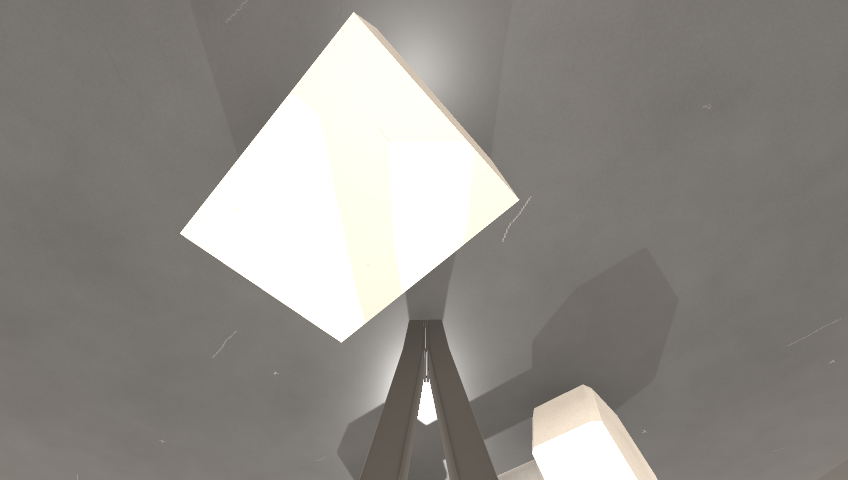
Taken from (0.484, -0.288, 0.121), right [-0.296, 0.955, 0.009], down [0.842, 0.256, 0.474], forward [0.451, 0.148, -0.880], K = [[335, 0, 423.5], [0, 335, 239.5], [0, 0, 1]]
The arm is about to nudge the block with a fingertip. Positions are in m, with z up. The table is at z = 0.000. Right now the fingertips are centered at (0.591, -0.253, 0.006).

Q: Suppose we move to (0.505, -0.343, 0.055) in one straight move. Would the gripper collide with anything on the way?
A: Yes.
